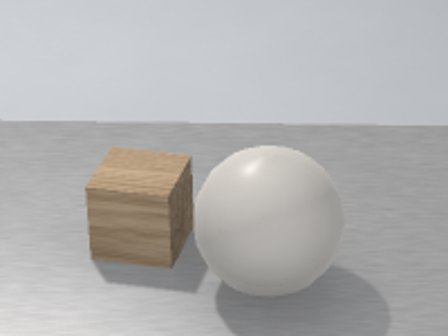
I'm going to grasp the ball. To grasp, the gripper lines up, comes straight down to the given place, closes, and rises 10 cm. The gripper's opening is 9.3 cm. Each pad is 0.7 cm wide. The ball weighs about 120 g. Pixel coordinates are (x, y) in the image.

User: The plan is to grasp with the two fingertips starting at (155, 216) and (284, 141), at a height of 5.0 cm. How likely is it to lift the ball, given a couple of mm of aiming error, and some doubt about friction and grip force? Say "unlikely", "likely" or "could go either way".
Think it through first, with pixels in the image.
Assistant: Way in: clear.
The fingers overlap it by 1.1 cm from their tips.
They meet a corner or a slope.
That's too steep for friction to hold.
Answer: unlikely
